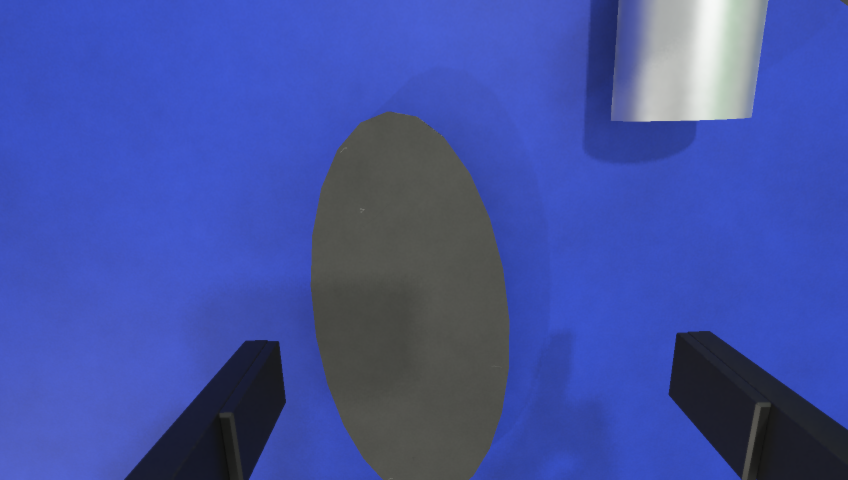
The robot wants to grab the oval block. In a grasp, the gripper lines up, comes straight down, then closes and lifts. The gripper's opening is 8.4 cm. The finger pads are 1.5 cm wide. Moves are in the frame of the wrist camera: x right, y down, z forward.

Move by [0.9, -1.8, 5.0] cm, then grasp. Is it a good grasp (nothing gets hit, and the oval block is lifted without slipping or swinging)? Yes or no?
No

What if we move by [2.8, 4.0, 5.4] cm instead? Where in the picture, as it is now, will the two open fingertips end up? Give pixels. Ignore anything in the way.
[416, 447] and [670, 442]

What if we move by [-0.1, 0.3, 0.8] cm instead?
[290, 373] and [651, 366]

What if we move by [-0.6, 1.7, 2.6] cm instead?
[290, 408] and [599, 402]
